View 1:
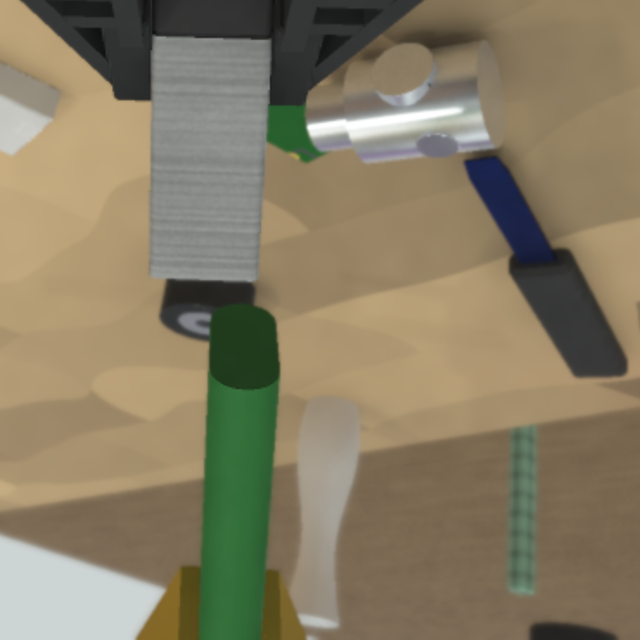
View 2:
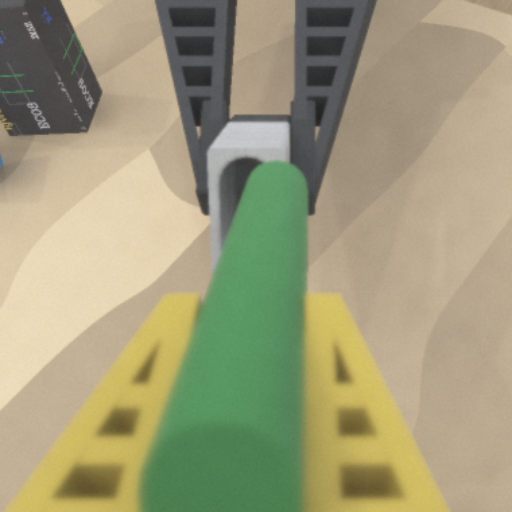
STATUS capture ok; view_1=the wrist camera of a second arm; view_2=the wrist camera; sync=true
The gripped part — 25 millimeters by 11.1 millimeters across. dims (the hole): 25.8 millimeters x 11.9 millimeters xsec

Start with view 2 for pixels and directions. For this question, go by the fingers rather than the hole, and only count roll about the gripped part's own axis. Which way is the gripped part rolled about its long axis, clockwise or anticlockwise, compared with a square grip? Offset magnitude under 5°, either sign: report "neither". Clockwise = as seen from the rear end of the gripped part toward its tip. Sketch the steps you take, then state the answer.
Across its tip, its midline runs from [247, 227] to [307, 227]
Square in the fingers, that would run from [247, 227] to [307, 227]
So it's rolled about 0°
Answer: neither

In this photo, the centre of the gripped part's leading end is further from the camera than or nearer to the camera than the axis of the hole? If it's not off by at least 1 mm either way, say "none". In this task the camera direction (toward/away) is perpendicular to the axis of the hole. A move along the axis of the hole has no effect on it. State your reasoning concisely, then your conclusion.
View 2: tip at [277, 227], hole at [247, 218]
View 1: tip at [244, 344], hole at [204, 232]
Let g be the gap along the axis, d the offset away from view 2's camera, and s the offset to the right in view 2
s ≈ 6.0 mm
In view 2 it looks 0.0 mm out along the axis: 0.28 g + 0.96 d - 0.07 s = 0.0
In view 1 it looks 17.9 mm out along the axis: 0.89 g - 0.45 d - 0.11 s = 17.9
Solving: g = 18.4 mm, d = -4.9 mm
Answer: Nearer

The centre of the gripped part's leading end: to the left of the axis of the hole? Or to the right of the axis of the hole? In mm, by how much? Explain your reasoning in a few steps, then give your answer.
Tip at [277, 227], hole at [247, 218]
Gap along the axis ≈ 18.4 mm
Pushed straight in, it lands at [281, 202]
Its miss has a component of 28.9 px to the right
Scale that way ≈ 4.79 px/mm
Offset = 28.9 / 4.79 = 6.0 mm
Answer: Right, 6.0 mm
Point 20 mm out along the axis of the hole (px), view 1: [200, 339]
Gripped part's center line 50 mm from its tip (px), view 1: [231, 576]
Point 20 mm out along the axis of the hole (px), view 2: [239, 247]
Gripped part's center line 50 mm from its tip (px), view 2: [259, 344]
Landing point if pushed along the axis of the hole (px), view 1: [249, 244]

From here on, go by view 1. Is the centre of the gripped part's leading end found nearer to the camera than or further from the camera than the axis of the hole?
Nearer
